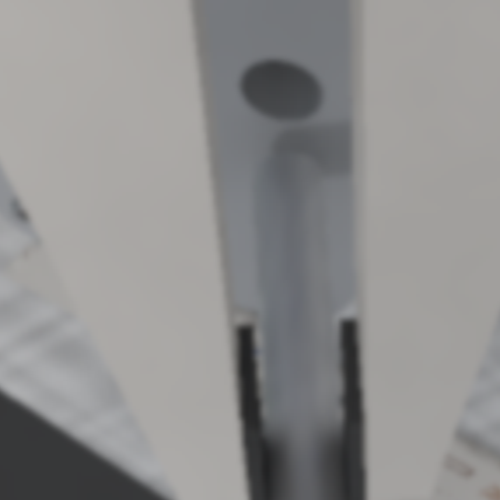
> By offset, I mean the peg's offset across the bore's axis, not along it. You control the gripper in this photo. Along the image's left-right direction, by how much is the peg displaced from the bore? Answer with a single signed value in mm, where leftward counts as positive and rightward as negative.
-2.9 mm
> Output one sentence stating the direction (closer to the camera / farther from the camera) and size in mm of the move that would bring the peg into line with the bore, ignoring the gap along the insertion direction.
Move it 9.8 mm closer to the camera.
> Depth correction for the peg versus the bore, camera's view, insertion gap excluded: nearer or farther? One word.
nearer
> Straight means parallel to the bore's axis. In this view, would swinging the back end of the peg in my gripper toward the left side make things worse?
No
